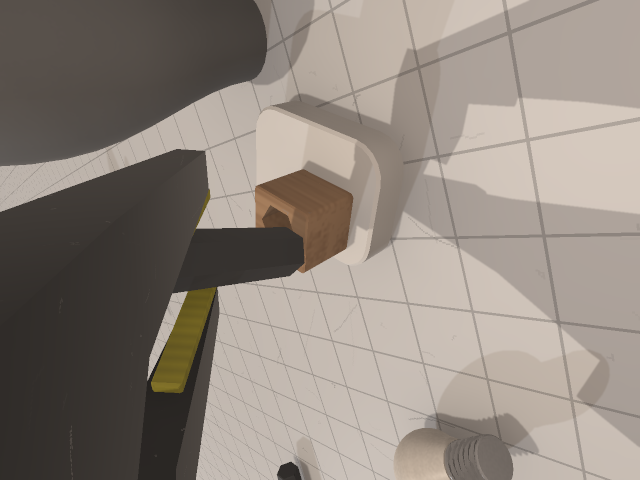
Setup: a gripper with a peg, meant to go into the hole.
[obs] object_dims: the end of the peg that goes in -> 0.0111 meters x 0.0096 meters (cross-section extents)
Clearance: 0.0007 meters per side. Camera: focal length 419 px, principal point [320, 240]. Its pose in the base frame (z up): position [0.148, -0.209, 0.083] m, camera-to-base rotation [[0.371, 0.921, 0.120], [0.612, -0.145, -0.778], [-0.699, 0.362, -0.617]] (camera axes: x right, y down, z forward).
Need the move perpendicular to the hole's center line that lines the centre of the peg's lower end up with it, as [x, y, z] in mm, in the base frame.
[-4.9, -7.3, 0.0]

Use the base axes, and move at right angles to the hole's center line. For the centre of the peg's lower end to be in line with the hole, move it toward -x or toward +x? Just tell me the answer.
-x

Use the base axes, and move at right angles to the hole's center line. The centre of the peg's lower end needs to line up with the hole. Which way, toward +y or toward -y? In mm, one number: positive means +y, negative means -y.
-7

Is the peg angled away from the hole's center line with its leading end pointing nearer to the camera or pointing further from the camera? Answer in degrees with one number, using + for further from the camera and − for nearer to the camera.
+13

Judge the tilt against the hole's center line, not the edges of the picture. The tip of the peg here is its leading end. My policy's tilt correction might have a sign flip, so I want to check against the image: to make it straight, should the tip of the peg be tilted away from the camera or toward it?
The tip should be tilted toward the camera.

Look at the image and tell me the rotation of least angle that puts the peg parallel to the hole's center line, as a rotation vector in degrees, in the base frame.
[11, 17, 0]

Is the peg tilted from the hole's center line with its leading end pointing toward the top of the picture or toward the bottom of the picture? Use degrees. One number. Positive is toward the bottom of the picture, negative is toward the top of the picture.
+16

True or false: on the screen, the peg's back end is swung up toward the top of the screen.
True

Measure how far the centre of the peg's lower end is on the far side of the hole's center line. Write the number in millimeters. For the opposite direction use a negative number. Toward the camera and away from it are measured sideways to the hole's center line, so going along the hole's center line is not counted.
-7

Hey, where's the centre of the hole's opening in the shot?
[278, 229]

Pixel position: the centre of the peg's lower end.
[289, 251]

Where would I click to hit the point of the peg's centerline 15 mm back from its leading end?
[236, 255]

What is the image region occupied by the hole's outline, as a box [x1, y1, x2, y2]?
[262, 206, 295, 252]

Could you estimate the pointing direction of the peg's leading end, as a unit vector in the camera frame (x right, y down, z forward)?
[0.64, -0.04, 0.76]

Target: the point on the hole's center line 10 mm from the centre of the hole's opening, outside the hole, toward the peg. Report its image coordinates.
[245, 245]

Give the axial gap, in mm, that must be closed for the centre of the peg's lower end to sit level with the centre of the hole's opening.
4 mm

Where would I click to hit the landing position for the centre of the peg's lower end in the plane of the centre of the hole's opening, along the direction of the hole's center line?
[303, 244]
